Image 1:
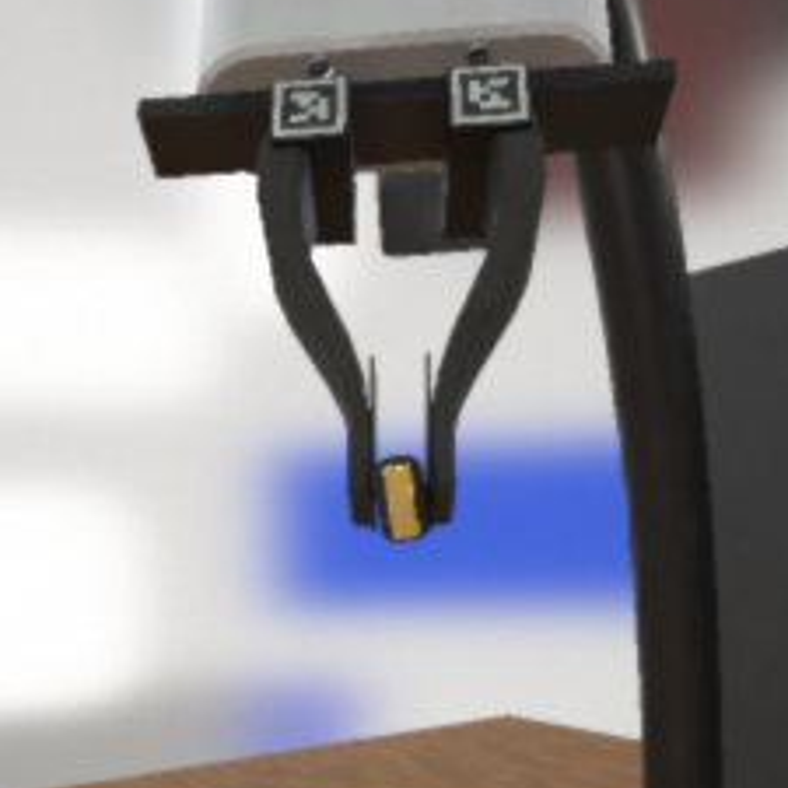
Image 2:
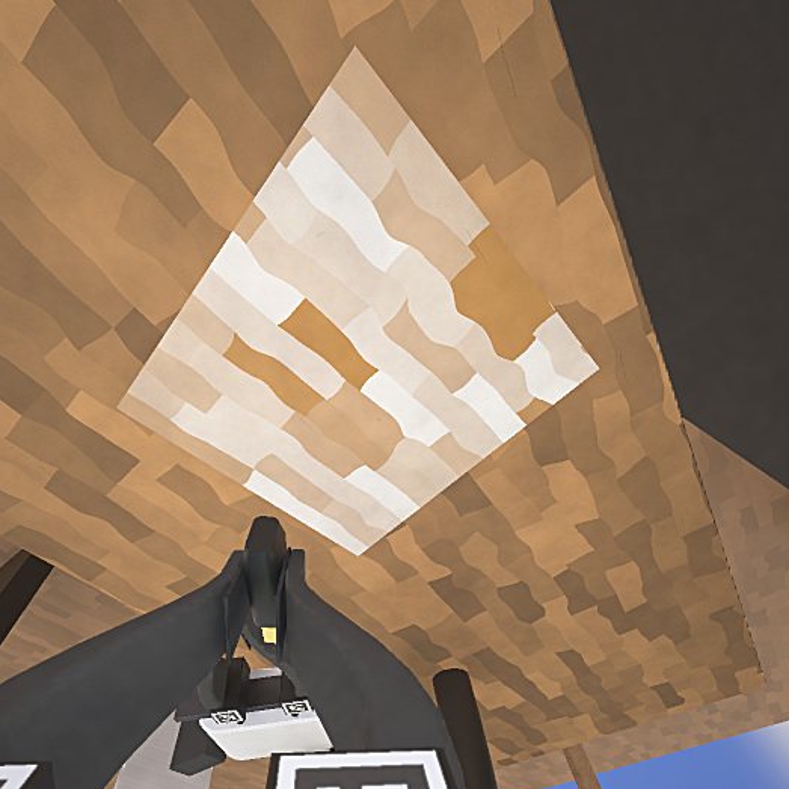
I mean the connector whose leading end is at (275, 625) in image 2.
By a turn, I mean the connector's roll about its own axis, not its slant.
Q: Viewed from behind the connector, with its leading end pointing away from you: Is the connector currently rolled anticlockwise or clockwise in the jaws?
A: clockwise
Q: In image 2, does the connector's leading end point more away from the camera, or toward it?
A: away
